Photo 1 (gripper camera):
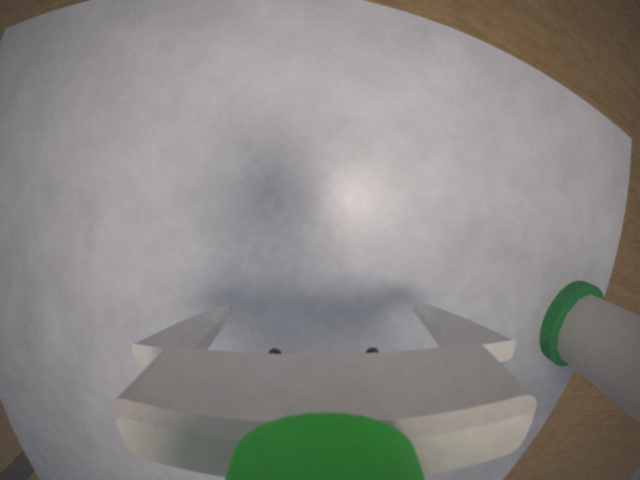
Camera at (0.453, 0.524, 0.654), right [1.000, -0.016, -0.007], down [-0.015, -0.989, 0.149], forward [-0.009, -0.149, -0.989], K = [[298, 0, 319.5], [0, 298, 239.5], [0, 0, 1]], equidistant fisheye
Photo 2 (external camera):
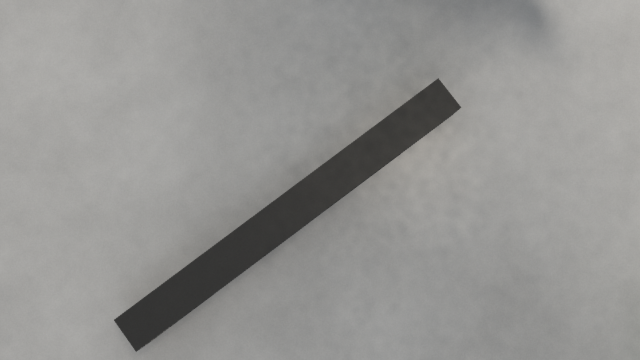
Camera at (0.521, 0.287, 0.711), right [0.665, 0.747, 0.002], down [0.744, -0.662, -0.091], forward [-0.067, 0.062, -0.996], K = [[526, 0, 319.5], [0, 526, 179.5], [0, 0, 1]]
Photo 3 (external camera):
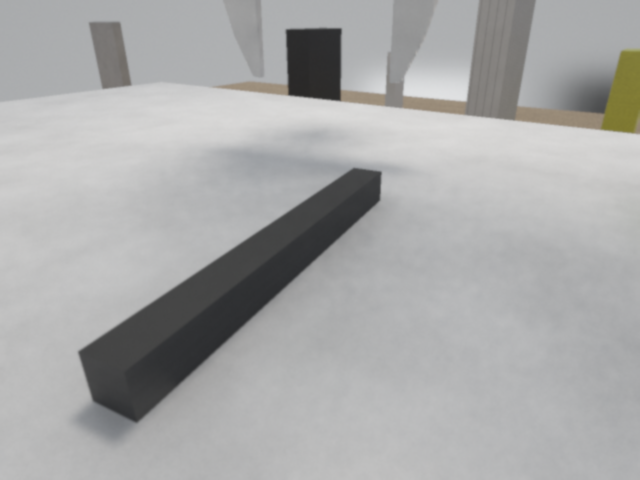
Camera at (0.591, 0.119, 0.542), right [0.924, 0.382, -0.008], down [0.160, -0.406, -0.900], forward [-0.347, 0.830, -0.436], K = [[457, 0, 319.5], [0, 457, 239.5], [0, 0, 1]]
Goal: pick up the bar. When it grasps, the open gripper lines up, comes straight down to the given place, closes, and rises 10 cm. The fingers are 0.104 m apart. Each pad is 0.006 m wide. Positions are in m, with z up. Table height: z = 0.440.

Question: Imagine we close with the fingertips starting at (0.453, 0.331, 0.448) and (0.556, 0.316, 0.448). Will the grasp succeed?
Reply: Yes
